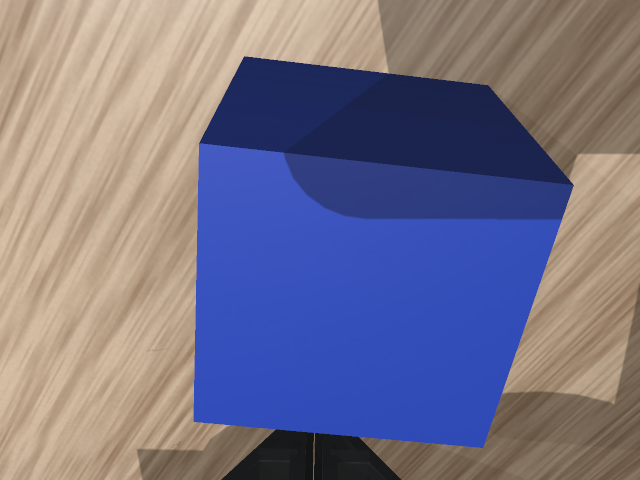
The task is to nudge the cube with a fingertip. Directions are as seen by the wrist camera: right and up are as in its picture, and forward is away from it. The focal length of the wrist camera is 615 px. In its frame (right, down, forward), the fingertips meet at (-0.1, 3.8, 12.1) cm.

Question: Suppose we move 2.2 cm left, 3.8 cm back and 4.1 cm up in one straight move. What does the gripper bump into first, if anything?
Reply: The cube
